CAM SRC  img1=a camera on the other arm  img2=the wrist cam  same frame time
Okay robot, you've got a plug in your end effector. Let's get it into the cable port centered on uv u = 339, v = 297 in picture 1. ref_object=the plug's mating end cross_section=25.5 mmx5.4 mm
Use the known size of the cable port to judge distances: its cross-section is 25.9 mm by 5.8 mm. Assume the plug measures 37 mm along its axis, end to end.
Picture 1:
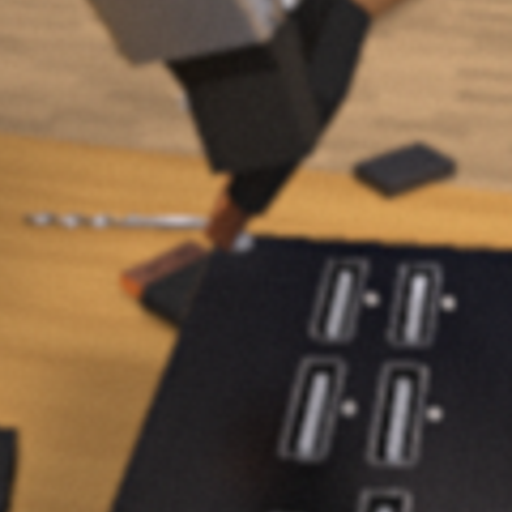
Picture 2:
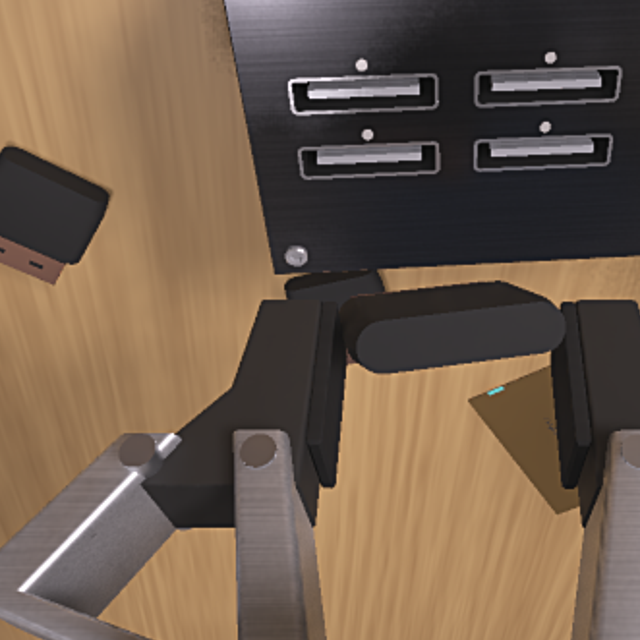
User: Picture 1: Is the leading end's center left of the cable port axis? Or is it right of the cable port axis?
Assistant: Left
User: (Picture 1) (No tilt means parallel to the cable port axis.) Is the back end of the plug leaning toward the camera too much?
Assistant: Yes
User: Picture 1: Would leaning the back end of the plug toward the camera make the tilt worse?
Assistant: Yes
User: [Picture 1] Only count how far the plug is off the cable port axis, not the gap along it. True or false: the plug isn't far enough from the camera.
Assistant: True
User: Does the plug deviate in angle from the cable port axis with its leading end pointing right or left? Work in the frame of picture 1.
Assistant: Left
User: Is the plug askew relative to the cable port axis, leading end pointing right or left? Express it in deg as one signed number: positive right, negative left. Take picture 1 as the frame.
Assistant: -29
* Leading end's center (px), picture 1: (232, 199)
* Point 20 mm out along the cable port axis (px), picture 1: (338, 199)
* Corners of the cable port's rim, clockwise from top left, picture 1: (332, 260), (363, 262), (346, 337), (313, 335)
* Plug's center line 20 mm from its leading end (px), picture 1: (288, 119)
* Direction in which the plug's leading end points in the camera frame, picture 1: [-0.59, 0.66, 0.46]
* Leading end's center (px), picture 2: (419, 302)
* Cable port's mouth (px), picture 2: (369, 160)
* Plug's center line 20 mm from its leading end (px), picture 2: (440, 318)
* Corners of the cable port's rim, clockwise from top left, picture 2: (300, 150), (435, 144), (436, 170), (304, 176)
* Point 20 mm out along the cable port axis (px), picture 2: (368, 217)
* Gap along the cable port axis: 23.2 mm
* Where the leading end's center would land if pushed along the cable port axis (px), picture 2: (414, 231)
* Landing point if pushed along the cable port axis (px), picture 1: (238, 315)
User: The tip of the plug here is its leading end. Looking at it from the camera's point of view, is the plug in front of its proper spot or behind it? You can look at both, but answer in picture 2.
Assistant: behind
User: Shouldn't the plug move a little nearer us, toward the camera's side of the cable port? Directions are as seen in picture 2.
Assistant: Yes
